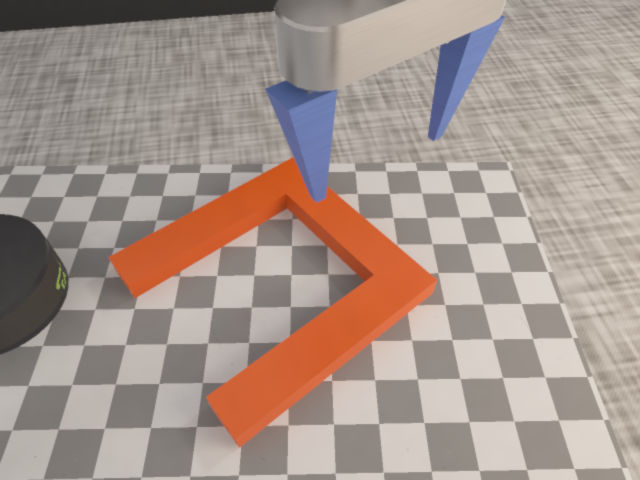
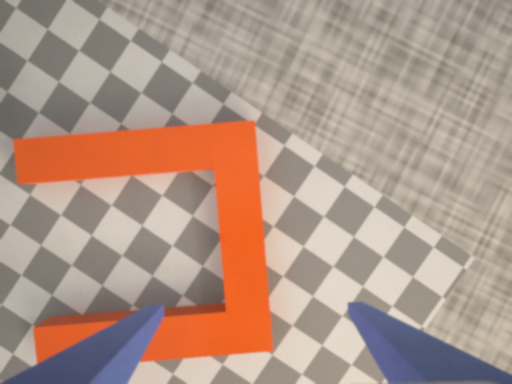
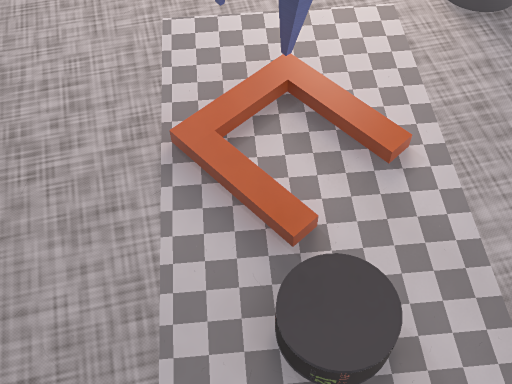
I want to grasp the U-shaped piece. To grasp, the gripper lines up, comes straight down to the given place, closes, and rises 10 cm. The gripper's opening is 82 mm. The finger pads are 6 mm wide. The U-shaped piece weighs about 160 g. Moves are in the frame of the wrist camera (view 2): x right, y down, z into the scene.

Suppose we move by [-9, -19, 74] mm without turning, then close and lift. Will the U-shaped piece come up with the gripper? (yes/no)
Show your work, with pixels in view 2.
Open fingertips: [182, 242] and [303, 240]
Their height above the table: 4 mm
Way in: clear.
The fingers overlap it by 11 mm from their tips.
Width at the pads: 28 mm
Once gripped, the pads press on it head-on.
Weight: about 160 g
Center of mass: [170, 242], 49 mm horizontally from the middle of where it's gripped
The pads can hold that.
Answer: yes

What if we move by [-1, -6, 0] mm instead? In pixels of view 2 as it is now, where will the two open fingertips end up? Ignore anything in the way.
[162, 295] and [345, 292]

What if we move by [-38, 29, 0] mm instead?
[79, 375] and [263, 372]

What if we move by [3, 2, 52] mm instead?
[193, 282] and [328, 280]

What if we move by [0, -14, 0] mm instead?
[164, 279] and [347, 276]

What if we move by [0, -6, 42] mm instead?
[184, 272] and [326, 270]

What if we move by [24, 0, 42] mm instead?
[227, 283] and [369, 281]

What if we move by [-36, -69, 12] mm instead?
[96, 159] and [266, 156]

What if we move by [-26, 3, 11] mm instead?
[116, 306] and [286, 304]
